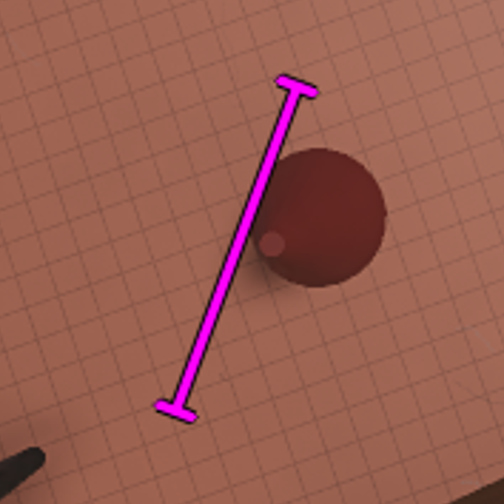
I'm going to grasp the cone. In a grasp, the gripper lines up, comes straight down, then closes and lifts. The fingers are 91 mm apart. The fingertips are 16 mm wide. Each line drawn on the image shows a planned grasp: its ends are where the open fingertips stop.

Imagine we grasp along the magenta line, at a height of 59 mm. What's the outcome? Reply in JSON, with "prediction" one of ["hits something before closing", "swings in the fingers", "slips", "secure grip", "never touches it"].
{"prediction": "slips"}
